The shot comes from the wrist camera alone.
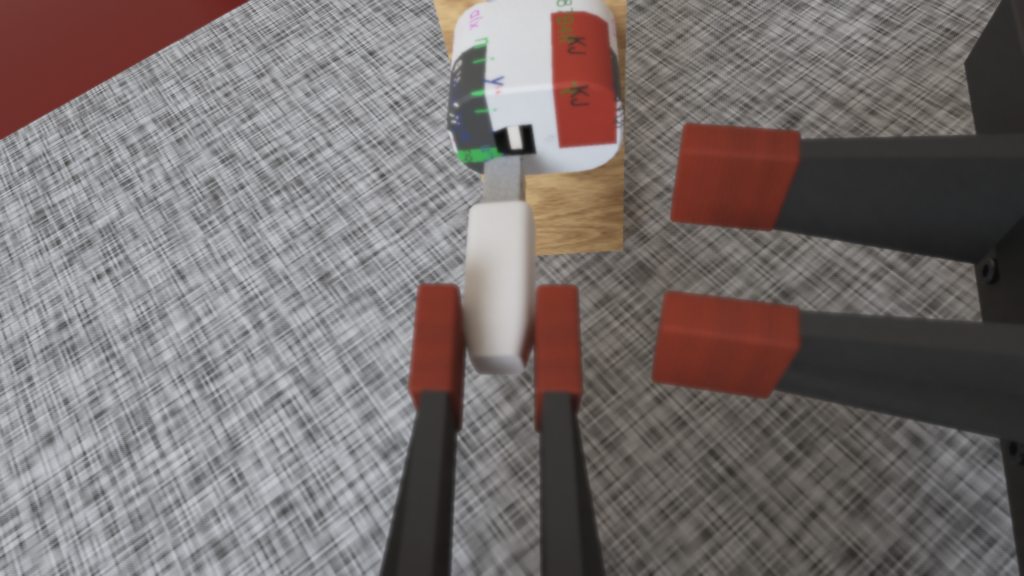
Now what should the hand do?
Shift the held connector 2 mm right and 4 mm toward the camera. Then slide it straight in.
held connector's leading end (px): [505, 169]
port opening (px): [514, 140]
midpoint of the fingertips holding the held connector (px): [499, 312]
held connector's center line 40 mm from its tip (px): [498, 351]
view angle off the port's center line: 47°
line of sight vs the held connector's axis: 50°
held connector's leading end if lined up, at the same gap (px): [514, 157]
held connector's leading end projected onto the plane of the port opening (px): [505, 152]
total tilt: 0°
